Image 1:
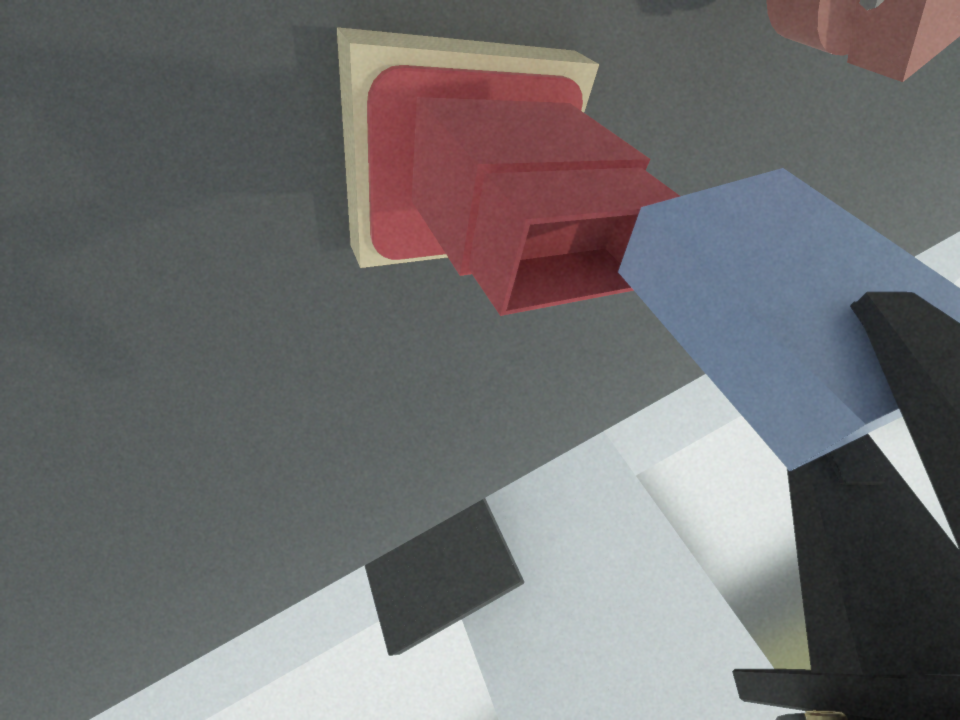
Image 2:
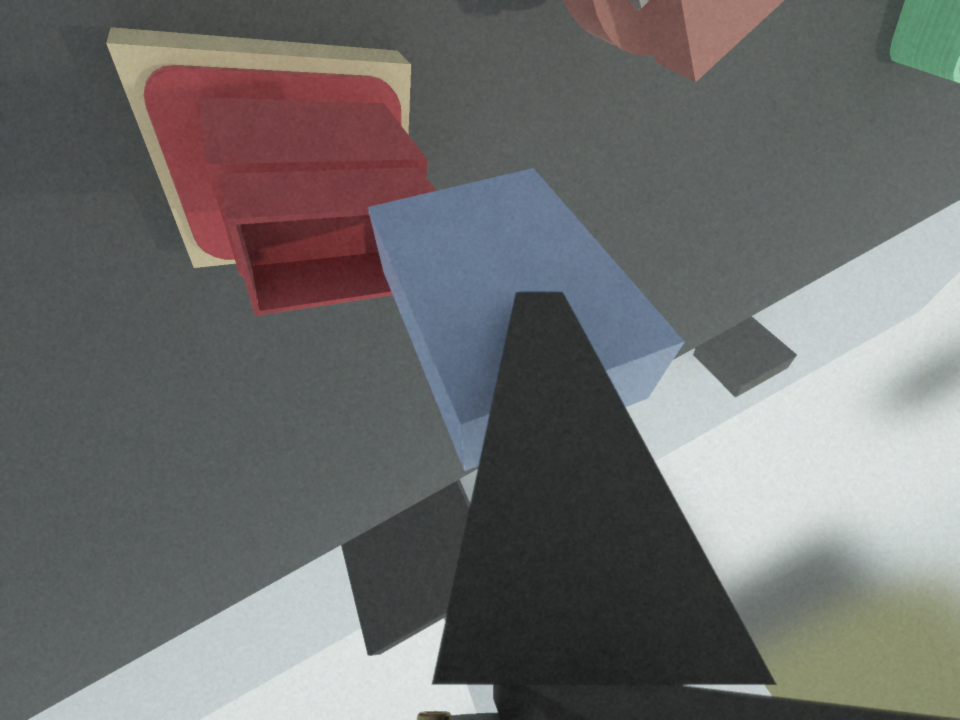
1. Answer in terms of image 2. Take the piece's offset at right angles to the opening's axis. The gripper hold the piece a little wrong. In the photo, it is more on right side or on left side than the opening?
Right side

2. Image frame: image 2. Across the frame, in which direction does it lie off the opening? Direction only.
right

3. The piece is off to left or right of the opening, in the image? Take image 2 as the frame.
Right

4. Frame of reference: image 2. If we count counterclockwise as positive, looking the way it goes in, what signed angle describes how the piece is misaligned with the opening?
12°

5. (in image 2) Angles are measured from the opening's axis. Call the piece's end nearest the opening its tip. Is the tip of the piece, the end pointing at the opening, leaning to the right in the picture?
Yes

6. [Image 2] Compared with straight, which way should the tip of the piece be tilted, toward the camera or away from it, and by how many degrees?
Away from the camera, 2°

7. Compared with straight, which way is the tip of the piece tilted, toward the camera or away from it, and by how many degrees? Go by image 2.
Toward the camera, 2°

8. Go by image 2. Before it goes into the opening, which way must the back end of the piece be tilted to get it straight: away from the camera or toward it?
The back end must be tilted 2° toward the camera.
